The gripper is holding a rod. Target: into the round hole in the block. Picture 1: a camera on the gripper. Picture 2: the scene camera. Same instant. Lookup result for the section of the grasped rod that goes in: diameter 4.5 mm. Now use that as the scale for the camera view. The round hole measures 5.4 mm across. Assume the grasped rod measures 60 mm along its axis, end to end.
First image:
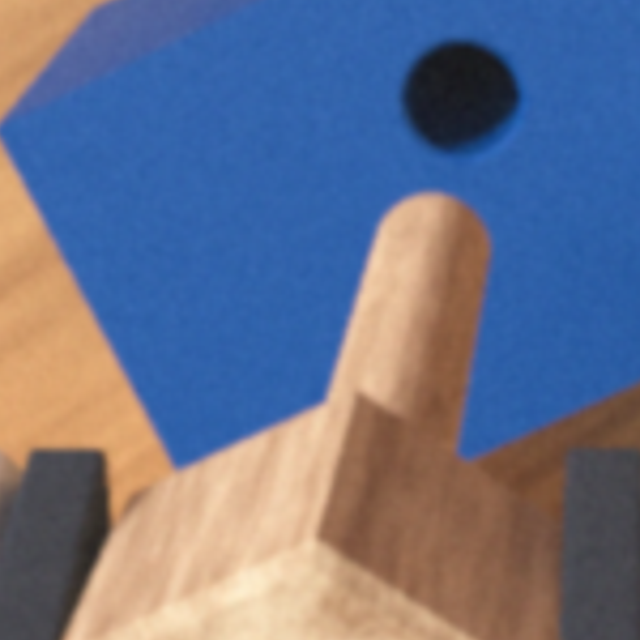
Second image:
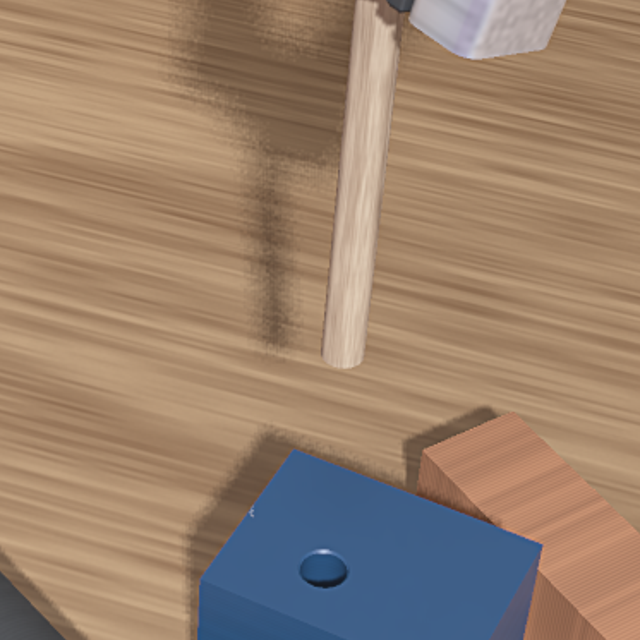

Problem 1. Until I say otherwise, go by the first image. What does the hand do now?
It's lined up and straight, so slide it straight in.

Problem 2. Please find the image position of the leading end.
(433, 250)

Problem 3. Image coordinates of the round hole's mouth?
(463, 100)

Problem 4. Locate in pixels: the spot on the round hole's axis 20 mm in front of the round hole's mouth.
(442, 189)

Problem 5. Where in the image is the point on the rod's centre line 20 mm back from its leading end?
(401, 383)

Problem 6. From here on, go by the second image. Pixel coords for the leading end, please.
(342, 353)

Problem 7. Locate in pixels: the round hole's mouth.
(323, 568)

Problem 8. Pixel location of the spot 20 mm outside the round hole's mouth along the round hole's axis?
(336, 441)

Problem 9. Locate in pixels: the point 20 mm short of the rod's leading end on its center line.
(359, 197)

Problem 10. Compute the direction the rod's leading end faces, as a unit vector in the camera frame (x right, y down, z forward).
[-0.04, 0.72, 0.69]

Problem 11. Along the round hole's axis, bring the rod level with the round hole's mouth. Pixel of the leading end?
(320, 568)

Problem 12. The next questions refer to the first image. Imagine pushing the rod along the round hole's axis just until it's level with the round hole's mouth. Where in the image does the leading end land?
(468, 96)

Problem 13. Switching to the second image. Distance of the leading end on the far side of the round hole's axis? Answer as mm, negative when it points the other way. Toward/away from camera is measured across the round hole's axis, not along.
0

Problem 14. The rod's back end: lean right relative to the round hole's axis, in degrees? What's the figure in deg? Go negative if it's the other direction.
0
